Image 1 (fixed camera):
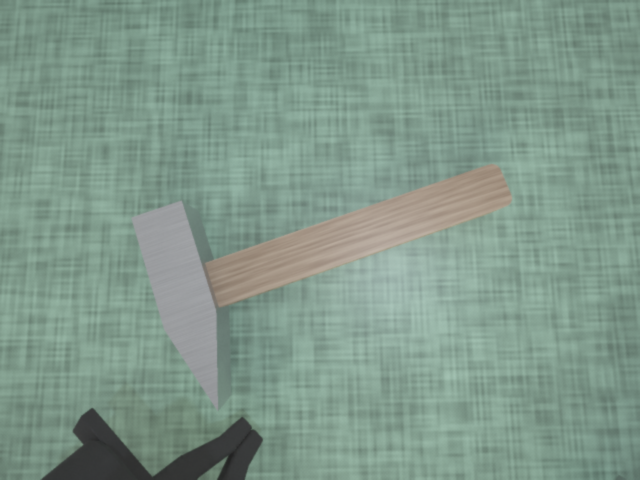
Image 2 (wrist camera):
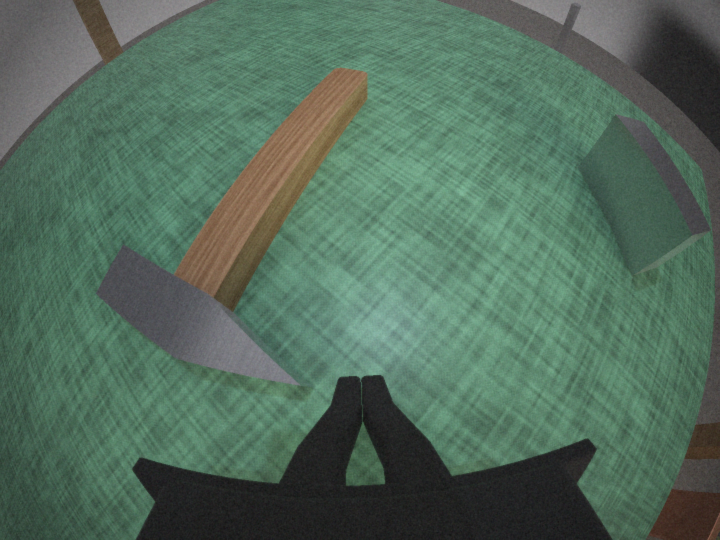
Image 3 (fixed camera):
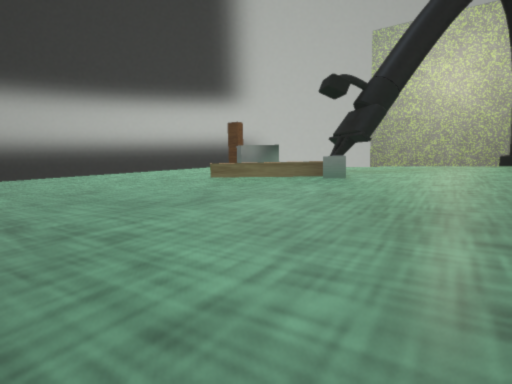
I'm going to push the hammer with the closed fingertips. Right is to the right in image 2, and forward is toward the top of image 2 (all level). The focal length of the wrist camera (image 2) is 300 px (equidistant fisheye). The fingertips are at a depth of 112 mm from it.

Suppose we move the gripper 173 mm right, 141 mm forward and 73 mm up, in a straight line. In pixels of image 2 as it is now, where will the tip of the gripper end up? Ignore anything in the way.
(642, 87)

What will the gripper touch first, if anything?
Nothing

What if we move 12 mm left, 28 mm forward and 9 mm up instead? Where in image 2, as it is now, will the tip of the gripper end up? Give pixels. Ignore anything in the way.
(329, 314)

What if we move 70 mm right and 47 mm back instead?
(526, 479)
